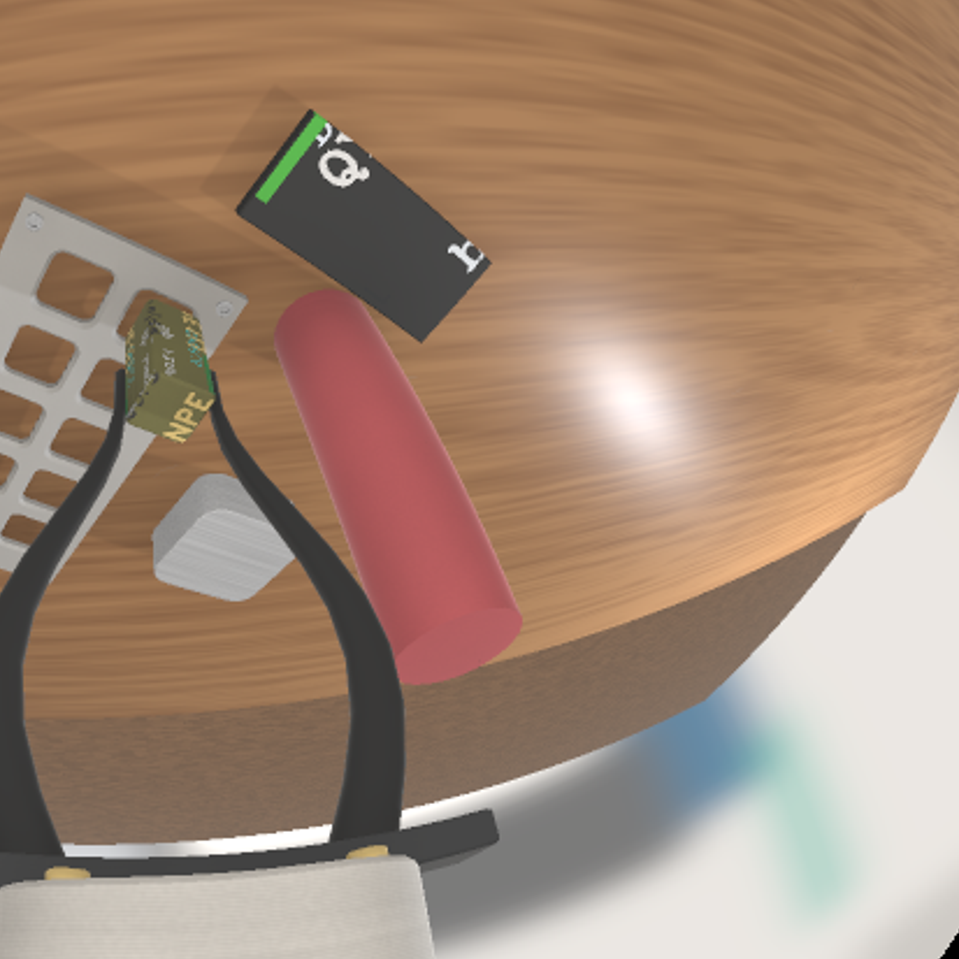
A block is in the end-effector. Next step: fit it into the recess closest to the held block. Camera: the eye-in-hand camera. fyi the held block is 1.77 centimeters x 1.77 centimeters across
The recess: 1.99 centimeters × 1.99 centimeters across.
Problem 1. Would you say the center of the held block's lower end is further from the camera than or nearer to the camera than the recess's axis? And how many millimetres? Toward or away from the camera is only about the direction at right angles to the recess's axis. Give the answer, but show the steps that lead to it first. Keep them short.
Tip at x=162, y=330, recess at x=155, y=326
Gap along the axis ≈ 7.6 mm
Pushed straight in, it lands at x=160, y=317
Its miss has a component of 8.0 px nearer to the camera
Scale that way ≈ 2.8 px/mm
Offset = 8.0 / 2.8 = 2.9 mm
Answer: 2.9 mm nearer
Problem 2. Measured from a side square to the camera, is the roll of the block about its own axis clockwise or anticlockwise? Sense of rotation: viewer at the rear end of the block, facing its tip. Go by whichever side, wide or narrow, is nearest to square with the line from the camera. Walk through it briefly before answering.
Across its tip, its midline runs from x=138, y=320 to x=185, y=340
Square to the camera, that would run from x=135, y=333 to x=189, y=327
So it's rolled about 33° clockwise
Answer: Clockwise
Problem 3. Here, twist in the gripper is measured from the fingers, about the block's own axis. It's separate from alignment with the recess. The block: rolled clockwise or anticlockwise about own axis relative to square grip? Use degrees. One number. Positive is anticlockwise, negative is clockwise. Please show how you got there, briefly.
Across its tip, its midline runs from x=138, y=320 to x=185, y=340
Square in the fingers, that would run from x=135, y=330 to x=189, y=330
So it's rolled about 26° clockwise
Answer: -26
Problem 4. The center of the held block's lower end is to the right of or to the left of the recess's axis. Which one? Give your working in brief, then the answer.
Tip at x=162, y=330, recess at x=155, y=326
Gap along the axis ≈ 7.6 mm
Pushed straight in, it lands at x=160, y=317
Its miss has a component of 6.6 px to the right
Scale that way ≈ 3.23 px/mm
Offset = 6.6 / 3.23 = 2.0 mm
Answer: Right
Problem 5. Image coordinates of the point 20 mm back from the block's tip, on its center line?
x=166, y=368
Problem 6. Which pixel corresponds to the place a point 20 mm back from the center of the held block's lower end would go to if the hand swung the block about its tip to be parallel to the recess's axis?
x=165, y=368
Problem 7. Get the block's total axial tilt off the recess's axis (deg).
0
